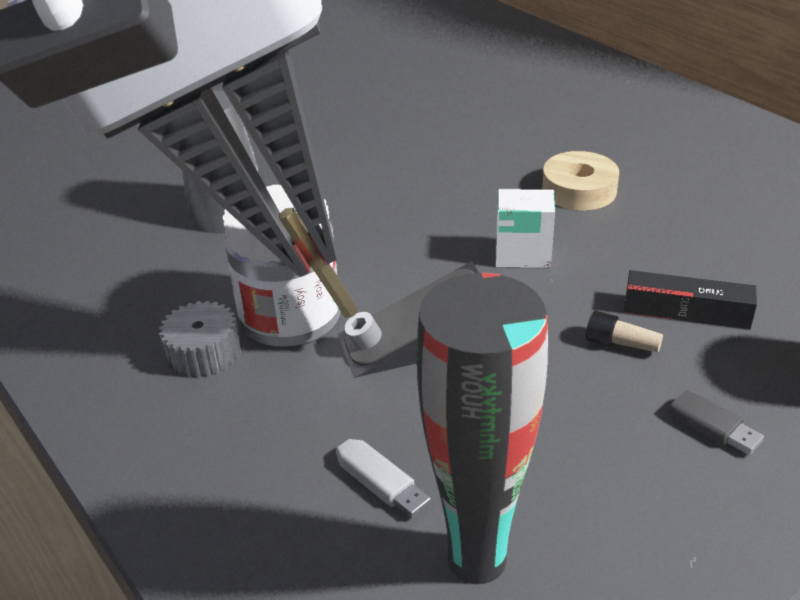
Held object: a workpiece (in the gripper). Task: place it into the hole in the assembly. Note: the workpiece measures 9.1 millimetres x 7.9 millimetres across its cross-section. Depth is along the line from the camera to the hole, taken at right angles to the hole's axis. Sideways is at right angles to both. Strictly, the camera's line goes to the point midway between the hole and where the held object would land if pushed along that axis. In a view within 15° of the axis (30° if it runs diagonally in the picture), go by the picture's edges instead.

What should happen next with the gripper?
Turn the workpiece 6° anticlockwise, as seen from its tail end. Then guide it straight in.
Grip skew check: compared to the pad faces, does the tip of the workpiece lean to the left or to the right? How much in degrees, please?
0°
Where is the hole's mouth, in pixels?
(358, 323)
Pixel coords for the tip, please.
(351, 312)
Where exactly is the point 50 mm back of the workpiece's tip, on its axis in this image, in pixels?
(308, 246)
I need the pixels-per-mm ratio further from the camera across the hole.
1.2
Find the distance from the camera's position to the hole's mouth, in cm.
50.1 cm
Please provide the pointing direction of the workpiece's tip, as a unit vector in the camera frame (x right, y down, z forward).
[0.39, 0.65, 0.65]
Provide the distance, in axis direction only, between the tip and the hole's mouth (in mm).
9 mm
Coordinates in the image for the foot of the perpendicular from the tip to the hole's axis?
(351, 312)
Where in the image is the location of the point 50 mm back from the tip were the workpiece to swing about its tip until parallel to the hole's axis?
(308, 246)
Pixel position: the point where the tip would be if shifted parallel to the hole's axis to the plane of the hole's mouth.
(358, 323)
